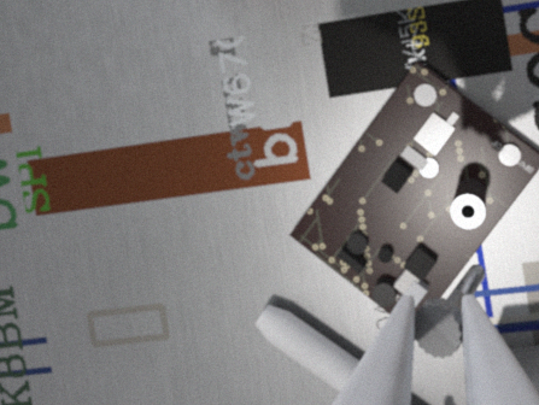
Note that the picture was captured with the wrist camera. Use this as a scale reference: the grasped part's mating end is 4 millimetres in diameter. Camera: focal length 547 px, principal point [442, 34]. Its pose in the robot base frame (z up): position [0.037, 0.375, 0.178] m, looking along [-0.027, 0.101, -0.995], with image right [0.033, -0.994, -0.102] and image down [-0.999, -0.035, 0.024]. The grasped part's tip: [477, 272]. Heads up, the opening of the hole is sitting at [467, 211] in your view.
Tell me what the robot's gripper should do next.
Swing the grasped part's back end 15° right, pivoting on its tip. Shift the grasped part 4.2 mm left and 0.6 mm closer to the camera. Then push it straight in.
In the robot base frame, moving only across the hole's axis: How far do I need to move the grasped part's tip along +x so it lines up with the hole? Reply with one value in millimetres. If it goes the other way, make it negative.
+0.9
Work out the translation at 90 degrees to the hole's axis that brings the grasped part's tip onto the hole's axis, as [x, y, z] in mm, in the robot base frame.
[0.9, 4.2, 0.0]
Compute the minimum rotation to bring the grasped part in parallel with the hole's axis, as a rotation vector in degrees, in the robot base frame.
[15, 0, 0]
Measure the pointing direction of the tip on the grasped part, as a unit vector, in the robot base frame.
[0.00, -0.26, -0.97]
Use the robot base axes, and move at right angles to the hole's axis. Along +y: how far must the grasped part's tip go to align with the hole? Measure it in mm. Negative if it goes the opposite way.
+4.2
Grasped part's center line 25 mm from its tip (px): [436, 330]
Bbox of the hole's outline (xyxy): [460, 204, 475, 219]
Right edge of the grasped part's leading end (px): [486, 274]
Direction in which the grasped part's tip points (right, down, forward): [0.35, -0.02, 0.94]
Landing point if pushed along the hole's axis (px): [482, 215]
